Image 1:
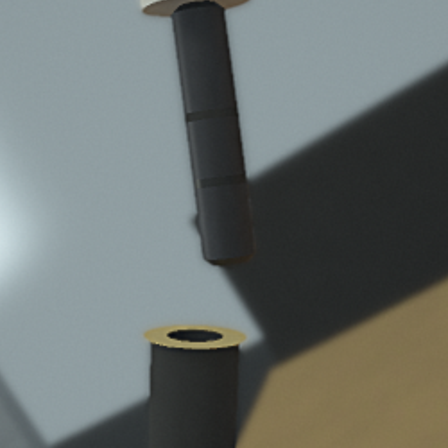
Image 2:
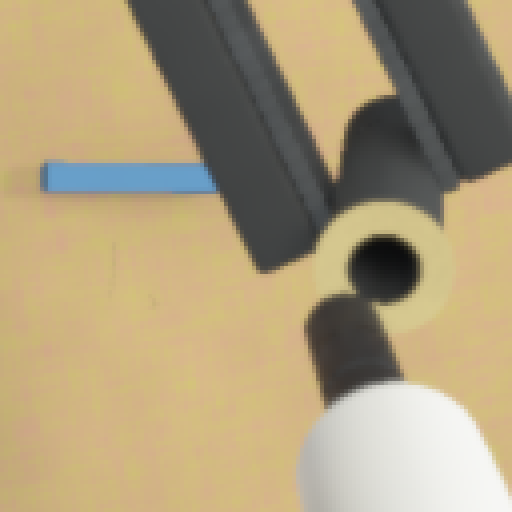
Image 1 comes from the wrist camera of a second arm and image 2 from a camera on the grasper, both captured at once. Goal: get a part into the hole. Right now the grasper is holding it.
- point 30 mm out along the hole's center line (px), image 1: (200, 73)
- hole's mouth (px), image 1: (195, 335)
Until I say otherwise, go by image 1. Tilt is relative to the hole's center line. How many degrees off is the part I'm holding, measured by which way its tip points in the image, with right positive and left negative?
9°
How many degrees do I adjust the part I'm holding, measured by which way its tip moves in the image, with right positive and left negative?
-9°
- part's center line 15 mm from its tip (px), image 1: (213, 133)
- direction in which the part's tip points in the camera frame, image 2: [-0.13, -0.26, 0.96]
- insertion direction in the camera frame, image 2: [0.02, -0.28, 0.96]
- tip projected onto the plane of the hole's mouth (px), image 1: (228, 335)
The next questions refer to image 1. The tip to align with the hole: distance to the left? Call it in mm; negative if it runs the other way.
+4
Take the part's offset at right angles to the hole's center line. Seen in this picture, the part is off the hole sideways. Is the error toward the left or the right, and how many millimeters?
Toward the right, 4 mm
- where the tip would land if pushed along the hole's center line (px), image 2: (345, 290)
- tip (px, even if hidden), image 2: (341, 325)
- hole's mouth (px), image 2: (384, 269)
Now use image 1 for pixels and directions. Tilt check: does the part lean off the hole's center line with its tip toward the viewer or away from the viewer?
toward
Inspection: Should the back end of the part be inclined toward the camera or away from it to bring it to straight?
The back end should be inclined 2° toward the camera.
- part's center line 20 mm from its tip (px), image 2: (372, 416)
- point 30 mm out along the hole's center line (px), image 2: (375, 406)
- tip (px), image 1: (230, 263)
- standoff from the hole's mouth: 8 mm
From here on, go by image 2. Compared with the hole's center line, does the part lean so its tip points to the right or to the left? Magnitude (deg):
left, 9°
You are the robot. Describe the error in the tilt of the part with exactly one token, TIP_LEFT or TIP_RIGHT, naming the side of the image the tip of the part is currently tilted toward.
TIP_LEFT
